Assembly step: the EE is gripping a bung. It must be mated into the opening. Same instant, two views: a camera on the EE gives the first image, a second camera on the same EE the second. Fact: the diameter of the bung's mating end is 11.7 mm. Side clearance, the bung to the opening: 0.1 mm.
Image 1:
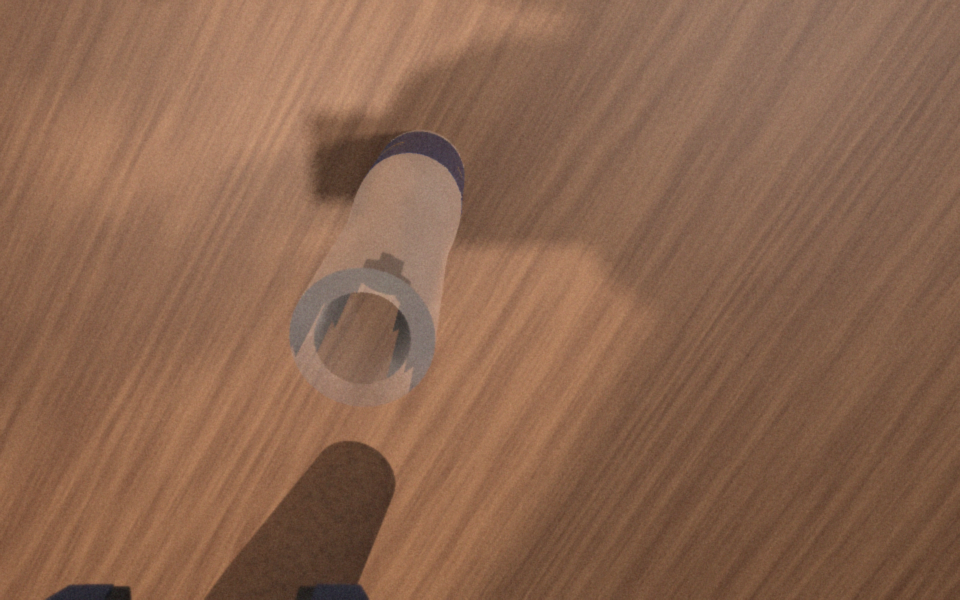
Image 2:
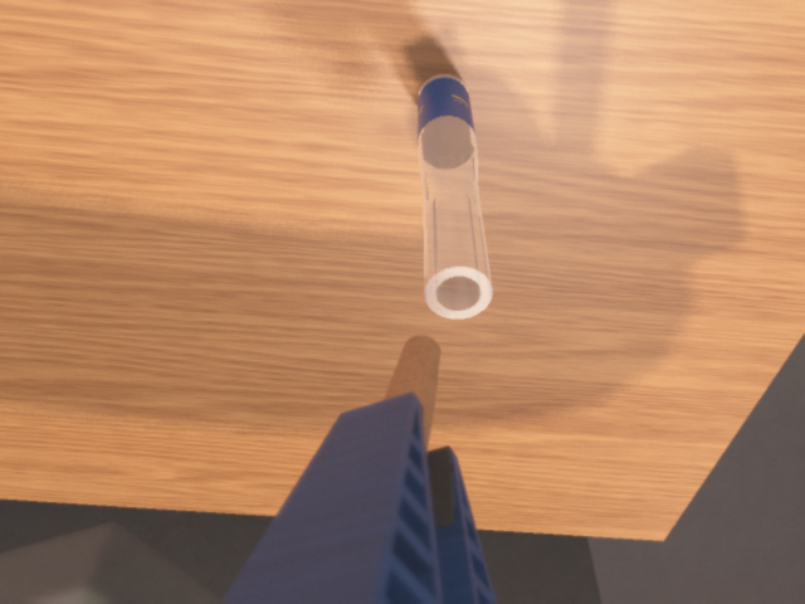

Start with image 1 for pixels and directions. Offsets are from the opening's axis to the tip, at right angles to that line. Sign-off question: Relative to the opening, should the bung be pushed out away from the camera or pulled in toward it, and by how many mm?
In toward the camera, 10.2 mm
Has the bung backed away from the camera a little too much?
Yes
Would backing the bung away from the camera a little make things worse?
Yes
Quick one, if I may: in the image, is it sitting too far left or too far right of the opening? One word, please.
right
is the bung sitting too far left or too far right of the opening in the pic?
too far right
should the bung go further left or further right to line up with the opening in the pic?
further left
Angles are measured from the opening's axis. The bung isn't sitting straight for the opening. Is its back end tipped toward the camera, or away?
Away
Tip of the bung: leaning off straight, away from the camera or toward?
Toward
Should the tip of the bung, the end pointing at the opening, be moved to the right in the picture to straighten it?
No
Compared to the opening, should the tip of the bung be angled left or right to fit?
Left.
